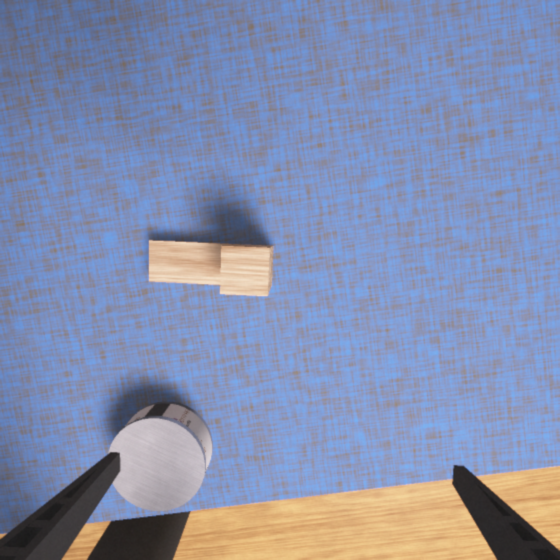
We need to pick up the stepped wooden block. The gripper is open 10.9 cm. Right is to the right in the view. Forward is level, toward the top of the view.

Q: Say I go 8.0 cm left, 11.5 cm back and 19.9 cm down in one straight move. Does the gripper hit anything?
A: Yes.
